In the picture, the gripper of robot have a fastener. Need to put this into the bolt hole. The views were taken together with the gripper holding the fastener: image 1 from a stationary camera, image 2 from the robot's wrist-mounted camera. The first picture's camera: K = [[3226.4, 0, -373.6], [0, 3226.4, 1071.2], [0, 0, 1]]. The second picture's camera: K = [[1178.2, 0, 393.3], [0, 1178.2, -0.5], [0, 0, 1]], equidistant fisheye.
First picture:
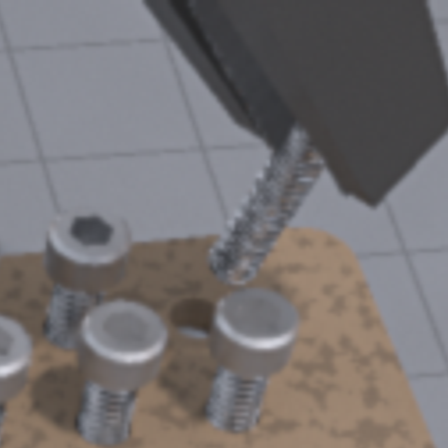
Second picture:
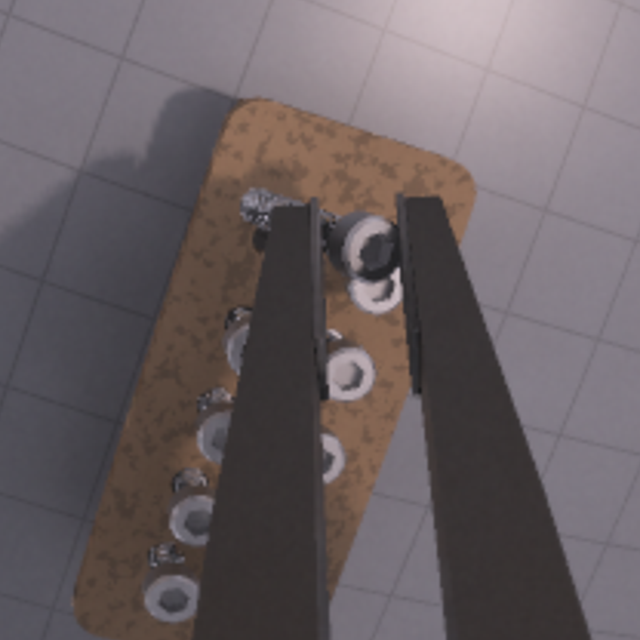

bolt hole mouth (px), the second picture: (272, 239)
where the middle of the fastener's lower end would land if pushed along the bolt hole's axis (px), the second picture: (253, 202)
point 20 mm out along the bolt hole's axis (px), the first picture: (237, 157)

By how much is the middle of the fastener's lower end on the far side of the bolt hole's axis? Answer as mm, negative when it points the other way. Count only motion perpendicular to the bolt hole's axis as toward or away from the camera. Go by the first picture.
6
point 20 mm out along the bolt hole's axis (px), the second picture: (298, 275)
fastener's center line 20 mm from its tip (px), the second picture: (325, 232)
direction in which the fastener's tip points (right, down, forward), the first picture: [-0.18, 0.32, 0.93]
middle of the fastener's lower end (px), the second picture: (255, 205)
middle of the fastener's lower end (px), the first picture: (231, 265)
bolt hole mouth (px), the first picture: (196, 317)
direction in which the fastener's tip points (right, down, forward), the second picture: [-0.51, 0.00, 0.86]
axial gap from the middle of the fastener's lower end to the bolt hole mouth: 2 mm

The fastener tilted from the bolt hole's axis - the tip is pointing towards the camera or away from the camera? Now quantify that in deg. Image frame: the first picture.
11° away

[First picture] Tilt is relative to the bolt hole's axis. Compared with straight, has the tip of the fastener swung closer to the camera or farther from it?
farther

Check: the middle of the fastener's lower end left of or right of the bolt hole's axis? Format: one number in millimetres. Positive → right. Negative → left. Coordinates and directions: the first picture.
2

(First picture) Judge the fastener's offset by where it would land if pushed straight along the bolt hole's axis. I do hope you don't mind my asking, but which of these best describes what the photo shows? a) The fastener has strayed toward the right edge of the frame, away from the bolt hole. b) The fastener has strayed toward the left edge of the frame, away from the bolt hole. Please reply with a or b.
a

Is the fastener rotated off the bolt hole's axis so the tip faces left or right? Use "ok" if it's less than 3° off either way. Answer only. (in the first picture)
left

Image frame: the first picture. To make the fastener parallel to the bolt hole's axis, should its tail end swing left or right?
left
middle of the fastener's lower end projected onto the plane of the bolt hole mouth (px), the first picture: (226, 283)

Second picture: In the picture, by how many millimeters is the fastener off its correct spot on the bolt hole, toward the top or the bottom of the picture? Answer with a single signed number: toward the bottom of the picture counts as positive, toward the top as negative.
-5 mm

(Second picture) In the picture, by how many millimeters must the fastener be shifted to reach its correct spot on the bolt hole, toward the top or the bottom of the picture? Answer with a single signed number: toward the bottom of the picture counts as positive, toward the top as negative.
+5 mm
